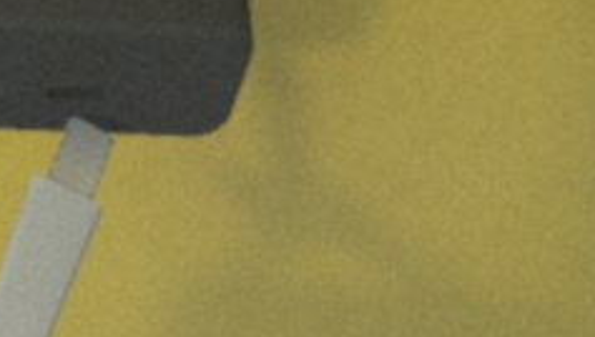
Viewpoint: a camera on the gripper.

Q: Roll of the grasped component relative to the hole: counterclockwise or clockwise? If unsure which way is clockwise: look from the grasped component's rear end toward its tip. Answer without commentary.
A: Clockwise
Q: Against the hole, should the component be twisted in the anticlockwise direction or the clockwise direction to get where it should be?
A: anticlockwise
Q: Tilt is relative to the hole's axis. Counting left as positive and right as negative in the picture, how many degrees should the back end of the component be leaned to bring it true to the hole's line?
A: -19.8°
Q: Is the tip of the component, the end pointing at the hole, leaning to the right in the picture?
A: Yes
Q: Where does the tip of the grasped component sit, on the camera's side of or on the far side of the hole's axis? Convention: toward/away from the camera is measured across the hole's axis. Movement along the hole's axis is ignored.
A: Far side
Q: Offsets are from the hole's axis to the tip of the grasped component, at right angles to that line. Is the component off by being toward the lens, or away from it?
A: Away from the lens, 2 mm.
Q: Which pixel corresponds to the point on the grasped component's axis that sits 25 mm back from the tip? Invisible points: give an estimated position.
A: (28,294)
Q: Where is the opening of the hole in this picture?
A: (75,94)
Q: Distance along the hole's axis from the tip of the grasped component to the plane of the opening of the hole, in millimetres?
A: 4 mm
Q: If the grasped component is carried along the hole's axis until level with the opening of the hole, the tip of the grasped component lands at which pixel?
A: (91,105)
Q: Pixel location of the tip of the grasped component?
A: (92,129)
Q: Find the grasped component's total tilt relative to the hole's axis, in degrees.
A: 19.9 degrees
